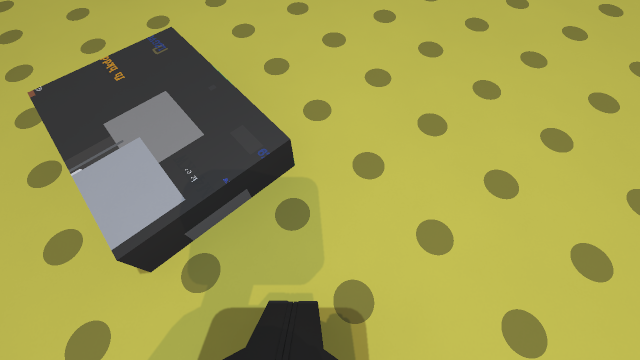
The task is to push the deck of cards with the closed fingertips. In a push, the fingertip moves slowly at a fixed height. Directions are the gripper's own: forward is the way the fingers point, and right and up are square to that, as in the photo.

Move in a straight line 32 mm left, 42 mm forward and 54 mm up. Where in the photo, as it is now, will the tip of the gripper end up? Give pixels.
(231, 148)

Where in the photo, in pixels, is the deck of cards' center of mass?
(162, 129)

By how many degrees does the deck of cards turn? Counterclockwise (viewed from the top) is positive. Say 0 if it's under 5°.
9
